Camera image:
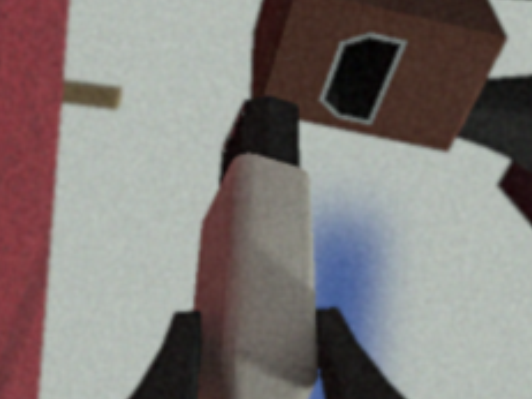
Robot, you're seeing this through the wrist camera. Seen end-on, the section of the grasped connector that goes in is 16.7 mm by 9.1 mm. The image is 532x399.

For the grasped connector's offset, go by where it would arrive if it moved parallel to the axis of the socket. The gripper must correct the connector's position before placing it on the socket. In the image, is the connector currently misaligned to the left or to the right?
To the left
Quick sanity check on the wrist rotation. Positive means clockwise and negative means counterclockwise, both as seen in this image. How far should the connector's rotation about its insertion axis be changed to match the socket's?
-7°
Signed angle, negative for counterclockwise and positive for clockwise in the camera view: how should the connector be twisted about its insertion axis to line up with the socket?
-7°
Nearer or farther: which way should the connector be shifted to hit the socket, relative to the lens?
Nearer
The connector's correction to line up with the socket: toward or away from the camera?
Toward
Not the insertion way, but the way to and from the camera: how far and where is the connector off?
2.6 mm too far from the camera
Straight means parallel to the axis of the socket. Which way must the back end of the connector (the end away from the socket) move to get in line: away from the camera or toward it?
Toward it
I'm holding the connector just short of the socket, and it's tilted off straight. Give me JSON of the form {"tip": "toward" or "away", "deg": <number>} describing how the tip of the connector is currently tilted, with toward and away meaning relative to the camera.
{"tip": "toward", "deg": 4}
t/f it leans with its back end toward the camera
false
